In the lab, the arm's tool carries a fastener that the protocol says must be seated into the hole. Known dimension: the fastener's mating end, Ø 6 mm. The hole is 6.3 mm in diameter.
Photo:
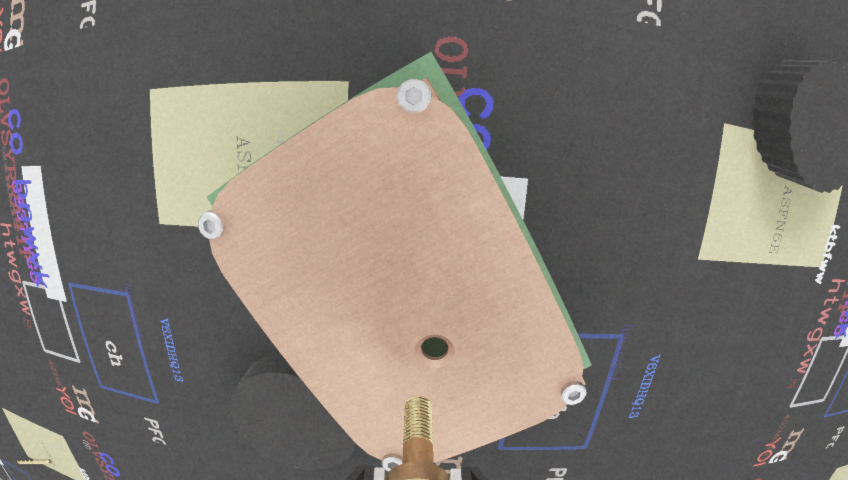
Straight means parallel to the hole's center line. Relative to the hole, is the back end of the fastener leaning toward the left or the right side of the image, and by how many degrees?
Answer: Toward the right side, 3.0 degrees
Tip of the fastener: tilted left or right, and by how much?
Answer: Left by 3.0°
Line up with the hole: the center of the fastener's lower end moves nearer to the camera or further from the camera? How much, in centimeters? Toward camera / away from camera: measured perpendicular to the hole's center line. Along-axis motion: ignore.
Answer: 0.74 cm nearer
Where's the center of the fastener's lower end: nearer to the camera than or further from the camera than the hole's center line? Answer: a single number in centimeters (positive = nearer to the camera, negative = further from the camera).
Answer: -0.74
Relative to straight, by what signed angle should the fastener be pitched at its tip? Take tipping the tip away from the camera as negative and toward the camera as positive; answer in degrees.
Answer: -3.3°
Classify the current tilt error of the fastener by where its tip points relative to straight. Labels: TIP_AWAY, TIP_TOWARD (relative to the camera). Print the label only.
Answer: TIP_TOWARD
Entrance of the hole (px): [434, 351]
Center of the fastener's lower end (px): [418, 405]
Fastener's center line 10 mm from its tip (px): [418, 439]
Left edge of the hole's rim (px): [420, 350]
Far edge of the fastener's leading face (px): [417, 414]
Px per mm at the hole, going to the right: 4.5
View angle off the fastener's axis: 44.2 degrees
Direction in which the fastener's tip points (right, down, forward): [0.00, -0.39, 0.92]
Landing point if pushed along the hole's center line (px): [420, 377]
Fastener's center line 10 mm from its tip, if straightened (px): [415, 437]
